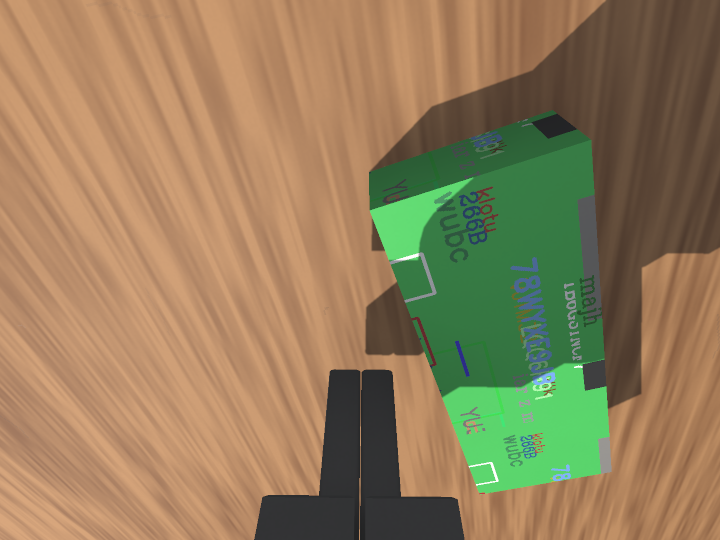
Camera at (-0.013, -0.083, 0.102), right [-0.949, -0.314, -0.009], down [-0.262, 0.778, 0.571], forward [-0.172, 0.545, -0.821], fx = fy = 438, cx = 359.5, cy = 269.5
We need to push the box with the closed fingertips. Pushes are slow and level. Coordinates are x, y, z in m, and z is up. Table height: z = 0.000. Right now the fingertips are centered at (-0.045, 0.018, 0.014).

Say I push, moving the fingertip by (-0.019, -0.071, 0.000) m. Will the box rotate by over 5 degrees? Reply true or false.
true

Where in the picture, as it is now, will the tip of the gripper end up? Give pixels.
(542, 207)
